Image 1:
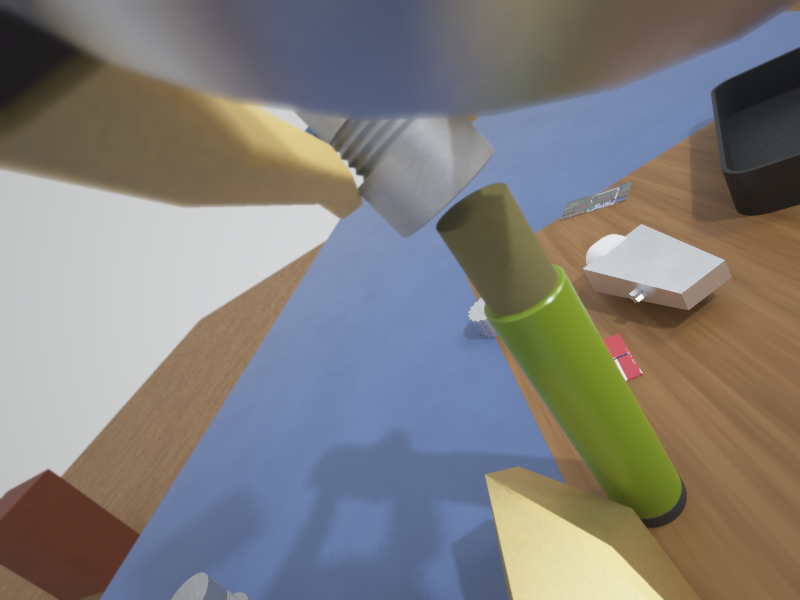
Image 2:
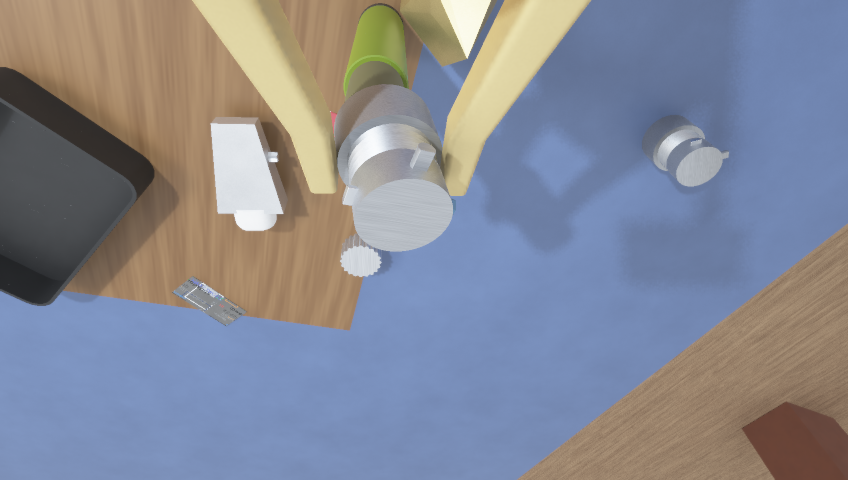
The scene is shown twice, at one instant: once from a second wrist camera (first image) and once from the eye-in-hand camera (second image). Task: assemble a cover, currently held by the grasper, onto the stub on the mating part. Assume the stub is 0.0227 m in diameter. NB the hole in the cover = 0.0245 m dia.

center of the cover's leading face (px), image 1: (446, 194)
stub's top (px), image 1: (470, 207)
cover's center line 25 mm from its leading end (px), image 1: (382, 125)
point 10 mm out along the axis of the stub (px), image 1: (451, 176)
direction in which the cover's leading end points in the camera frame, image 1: [0.70, 0.68, 0.21]
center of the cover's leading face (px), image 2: (383, 129)
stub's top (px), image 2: (373, 119)
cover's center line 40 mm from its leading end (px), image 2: (402, 208)
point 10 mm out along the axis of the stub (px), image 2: (372, 131)
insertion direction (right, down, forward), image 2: [-0.05, -0.61, 0.79]
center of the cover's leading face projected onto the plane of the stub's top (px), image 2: (383, 121)
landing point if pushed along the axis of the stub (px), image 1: (459, 214)

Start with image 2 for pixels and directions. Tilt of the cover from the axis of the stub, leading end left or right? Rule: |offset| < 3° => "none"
left

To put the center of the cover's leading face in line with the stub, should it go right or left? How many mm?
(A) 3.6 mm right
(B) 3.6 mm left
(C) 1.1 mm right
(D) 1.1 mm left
B

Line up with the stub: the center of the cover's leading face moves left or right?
left

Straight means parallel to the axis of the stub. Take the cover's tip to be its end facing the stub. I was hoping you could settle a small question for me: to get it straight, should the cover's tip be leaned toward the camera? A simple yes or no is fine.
No

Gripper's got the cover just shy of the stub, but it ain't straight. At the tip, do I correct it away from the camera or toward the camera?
Away

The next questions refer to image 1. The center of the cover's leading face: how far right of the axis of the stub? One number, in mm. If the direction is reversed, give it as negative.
-3.6

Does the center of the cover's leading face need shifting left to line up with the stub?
no
